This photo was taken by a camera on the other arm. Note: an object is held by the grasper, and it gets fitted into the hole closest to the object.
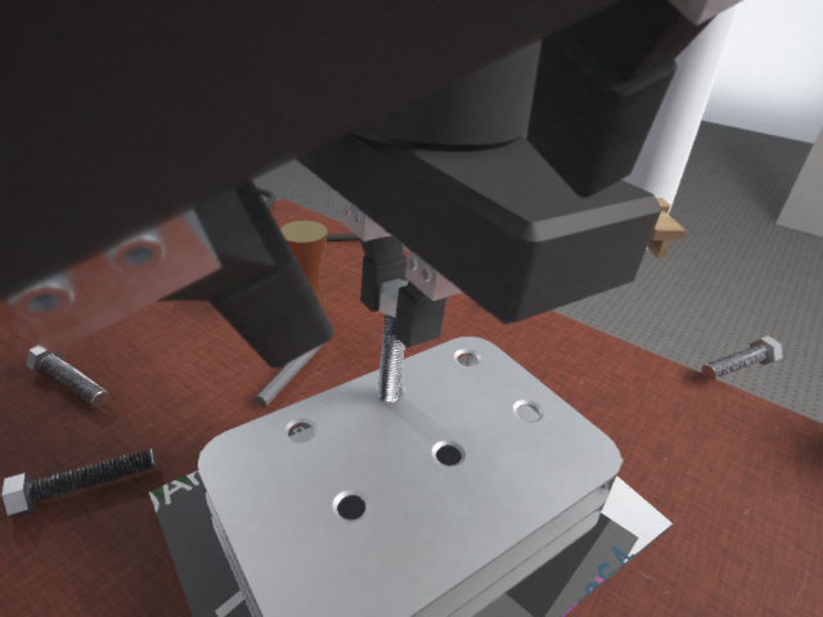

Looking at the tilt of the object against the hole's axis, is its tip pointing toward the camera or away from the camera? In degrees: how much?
toward, 1°
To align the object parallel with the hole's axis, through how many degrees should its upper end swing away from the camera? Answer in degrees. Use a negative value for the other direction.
-1
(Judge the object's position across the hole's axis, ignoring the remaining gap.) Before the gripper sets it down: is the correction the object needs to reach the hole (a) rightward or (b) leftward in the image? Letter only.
a
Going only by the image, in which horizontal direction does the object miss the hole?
Leftward
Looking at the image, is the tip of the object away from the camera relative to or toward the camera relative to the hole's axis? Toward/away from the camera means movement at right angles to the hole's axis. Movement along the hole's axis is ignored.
toward
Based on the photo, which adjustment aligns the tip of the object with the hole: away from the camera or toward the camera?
away
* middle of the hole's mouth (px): [391, 391]
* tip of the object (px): [387, 395]
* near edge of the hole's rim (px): [391, 399]
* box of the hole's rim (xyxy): [380, 383, 403, 399]
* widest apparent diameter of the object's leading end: 21 px
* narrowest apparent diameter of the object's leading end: 14 px
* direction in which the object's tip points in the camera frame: [-0.11, 0.82, 0.56]
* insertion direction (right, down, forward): [-0.05, 0.82, 0.57]
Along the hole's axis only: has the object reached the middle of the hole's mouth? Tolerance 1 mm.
yes
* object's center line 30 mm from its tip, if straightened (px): [389, 344]
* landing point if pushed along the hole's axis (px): [387, 396]
